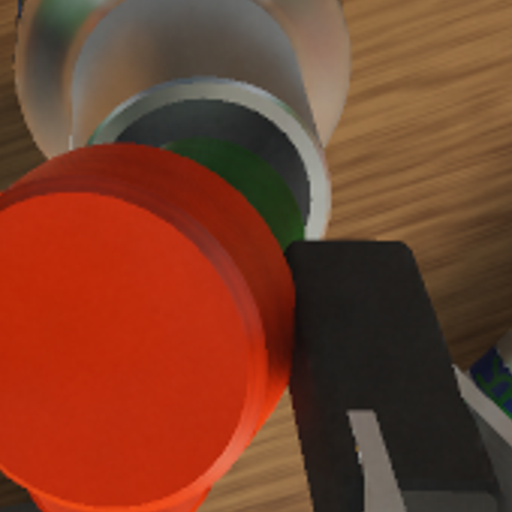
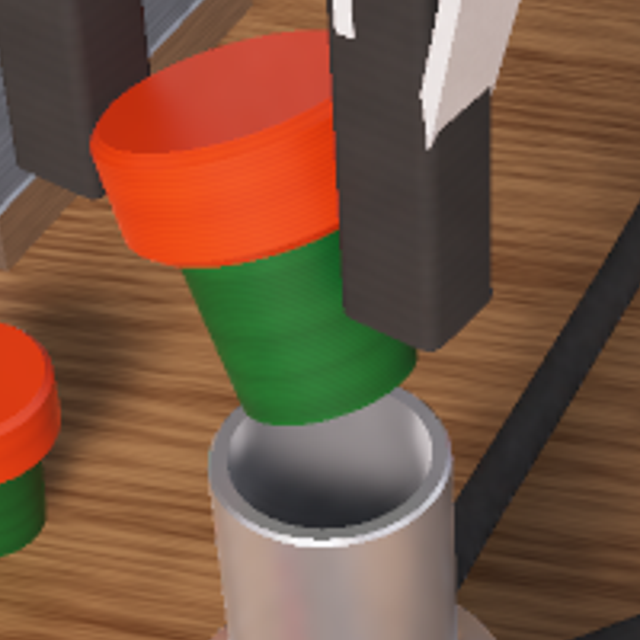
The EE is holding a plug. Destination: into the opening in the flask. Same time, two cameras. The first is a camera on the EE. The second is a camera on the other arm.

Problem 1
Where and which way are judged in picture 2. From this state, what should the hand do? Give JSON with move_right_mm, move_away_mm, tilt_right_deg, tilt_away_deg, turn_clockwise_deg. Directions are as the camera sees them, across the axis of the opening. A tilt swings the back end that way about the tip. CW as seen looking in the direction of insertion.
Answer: {"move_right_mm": -0.5, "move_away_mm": -0.6, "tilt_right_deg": 13, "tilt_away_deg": -17, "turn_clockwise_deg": 0}
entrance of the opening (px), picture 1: (201, 201)
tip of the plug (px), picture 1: (208, 234)
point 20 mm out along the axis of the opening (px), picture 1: (215, 301)
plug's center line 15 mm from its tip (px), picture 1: (148, 293)
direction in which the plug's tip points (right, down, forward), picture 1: [0.33, -0.23, 0.92]
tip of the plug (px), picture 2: (329, 376)
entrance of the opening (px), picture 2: (329, 454)
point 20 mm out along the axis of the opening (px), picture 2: (316, 287)
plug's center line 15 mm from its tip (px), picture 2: (277, 226)
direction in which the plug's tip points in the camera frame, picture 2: [0.24, 0.84, 0.49]
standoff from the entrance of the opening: 9.0 mm
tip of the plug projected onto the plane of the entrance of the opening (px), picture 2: (335, 449)
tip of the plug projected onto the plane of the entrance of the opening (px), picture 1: (202, 192)
